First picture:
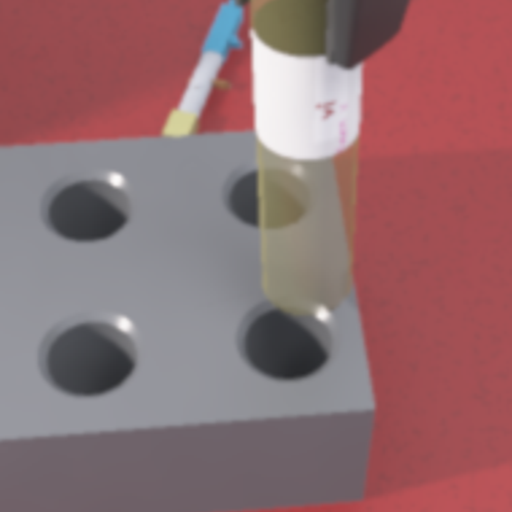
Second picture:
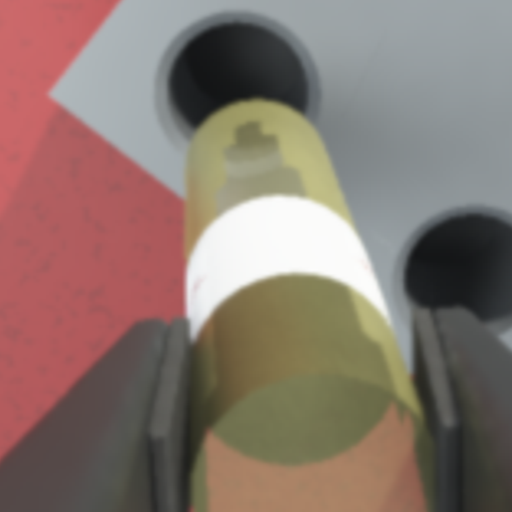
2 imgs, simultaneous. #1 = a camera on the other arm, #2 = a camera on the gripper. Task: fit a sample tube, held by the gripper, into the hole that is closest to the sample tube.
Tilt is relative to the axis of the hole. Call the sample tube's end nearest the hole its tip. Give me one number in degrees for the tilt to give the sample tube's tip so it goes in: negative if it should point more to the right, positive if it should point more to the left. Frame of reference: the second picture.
-4°
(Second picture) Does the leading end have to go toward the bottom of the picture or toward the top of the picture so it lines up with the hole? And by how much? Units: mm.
9 mm up
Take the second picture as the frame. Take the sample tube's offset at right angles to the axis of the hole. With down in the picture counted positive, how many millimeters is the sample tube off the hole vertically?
9 mm
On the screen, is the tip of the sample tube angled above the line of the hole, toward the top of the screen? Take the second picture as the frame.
Yes
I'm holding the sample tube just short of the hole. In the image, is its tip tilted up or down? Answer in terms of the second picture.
Up
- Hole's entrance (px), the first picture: (288, 338)
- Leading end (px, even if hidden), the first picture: (307, 285)
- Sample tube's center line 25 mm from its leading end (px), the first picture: (307, 207)
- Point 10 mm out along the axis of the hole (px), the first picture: (288, 312)
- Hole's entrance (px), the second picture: (237, 95)
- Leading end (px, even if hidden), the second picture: (256, 168)
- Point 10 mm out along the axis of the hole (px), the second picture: (235, 108)
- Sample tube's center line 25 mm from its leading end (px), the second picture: (266, 222)
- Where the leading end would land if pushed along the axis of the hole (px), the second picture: (257, 153)
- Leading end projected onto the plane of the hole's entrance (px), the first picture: (306, 310)
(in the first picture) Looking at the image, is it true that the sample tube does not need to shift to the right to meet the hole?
Yes
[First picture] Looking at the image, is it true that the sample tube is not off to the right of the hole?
No
